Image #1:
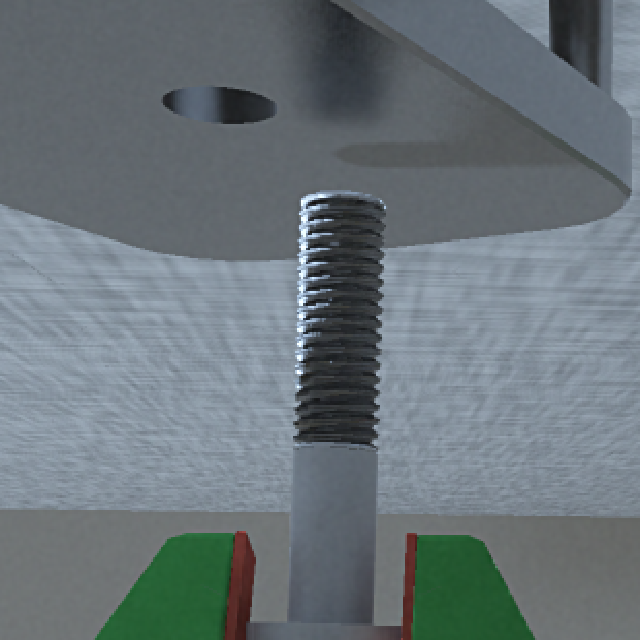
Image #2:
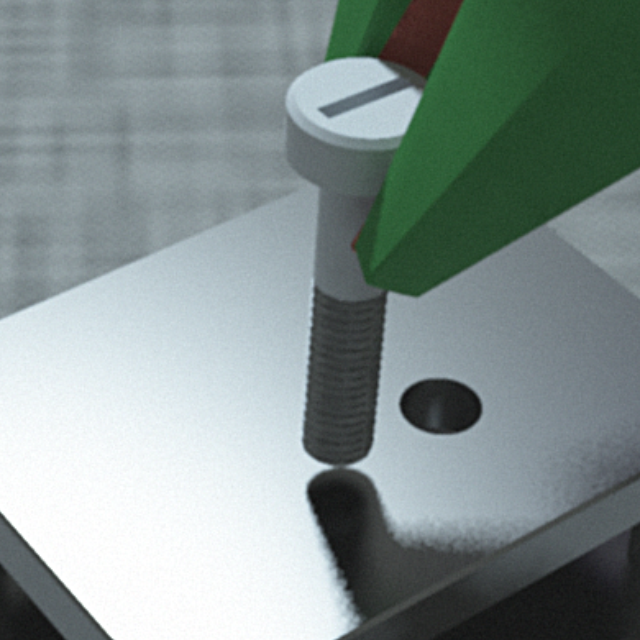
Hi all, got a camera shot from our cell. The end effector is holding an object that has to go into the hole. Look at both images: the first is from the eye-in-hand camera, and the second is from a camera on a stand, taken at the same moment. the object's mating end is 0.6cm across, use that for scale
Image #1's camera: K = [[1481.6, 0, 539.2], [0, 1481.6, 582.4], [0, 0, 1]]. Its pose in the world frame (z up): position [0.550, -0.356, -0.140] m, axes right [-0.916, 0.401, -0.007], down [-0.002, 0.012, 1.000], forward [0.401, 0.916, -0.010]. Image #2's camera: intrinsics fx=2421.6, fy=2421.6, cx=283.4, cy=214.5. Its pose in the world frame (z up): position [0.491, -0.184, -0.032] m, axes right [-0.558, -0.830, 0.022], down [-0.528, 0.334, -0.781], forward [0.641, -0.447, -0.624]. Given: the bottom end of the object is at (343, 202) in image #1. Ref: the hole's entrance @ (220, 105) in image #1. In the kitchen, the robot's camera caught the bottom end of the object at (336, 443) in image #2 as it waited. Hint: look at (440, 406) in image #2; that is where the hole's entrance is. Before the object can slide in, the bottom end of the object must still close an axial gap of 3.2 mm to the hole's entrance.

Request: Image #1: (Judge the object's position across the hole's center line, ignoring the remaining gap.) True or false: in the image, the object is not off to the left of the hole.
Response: True
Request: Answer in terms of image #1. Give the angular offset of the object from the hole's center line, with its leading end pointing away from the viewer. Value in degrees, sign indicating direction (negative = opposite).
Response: +1.5
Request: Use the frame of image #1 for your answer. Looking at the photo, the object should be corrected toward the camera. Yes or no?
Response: Yes
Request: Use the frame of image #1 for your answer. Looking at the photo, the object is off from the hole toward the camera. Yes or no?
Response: No
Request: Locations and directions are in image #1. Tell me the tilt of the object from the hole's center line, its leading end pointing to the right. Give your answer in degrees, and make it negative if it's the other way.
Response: +1.4
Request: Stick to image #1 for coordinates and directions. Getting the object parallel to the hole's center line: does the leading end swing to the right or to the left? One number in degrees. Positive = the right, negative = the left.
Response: -1.4
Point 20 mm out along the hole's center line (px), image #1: (217, 428)
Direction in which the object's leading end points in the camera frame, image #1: [0.03, -1.00, 0.04]
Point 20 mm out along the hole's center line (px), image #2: (456, 219)
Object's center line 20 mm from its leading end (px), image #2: (353, 247)
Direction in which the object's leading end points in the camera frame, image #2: [-0.05, 0.80, 0.60]
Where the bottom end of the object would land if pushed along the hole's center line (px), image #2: (335, 472)
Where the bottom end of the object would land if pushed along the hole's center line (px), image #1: (344, 155)
